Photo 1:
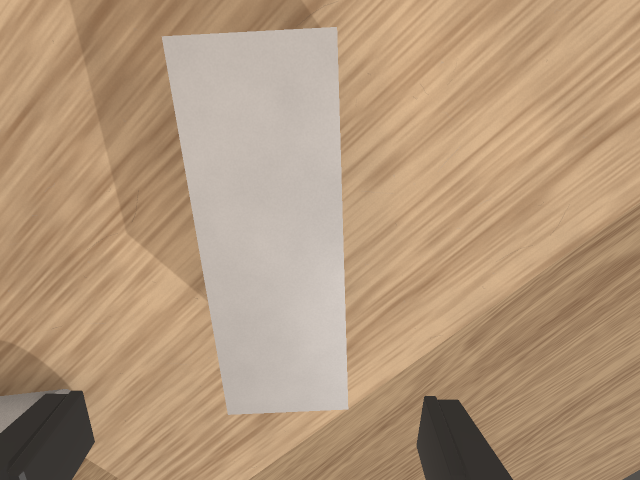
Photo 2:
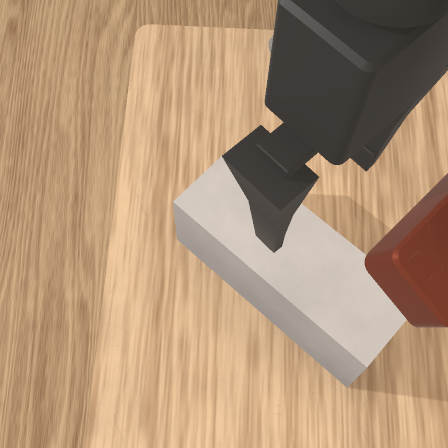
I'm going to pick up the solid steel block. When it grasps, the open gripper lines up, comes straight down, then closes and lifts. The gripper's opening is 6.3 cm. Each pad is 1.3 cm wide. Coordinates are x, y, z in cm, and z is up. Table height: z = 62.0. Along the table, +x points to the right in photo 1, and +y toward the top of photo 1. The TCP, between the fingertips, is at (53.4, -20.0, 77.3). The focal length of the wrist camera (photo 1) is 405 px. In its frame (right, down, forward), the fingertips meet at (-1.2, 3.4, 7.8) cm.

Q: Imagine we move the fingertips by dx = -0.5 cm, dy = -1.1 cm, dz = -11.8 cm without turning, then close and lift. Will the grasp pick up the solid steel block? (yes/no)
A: no

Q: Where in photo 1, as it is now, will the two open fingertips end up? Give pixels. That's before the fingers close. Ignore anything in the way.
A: (213, 238) and (347, 241)

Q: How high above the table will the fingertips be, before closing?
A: 3.5 cm

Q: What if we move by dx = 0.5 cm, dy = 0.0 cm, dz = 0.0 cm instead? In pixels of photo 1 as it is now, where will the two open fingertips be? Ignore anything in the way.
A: (116, 414) and (445, 419)

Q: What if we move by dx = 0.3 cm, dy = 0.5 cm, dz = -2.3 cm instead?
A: (147, 323) and (408, 328)

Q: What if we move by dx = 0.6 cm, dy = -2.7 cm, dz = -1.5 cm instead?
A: (168, 452) and (419, 455)
